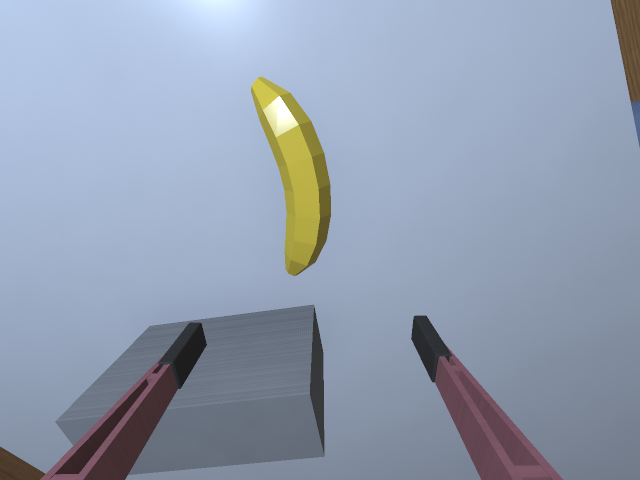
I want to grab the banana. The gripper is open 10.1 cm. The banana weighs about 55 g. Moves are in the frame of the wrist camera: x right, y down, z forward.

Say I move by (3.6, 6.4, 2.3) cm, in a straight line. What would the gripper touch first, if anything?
The box
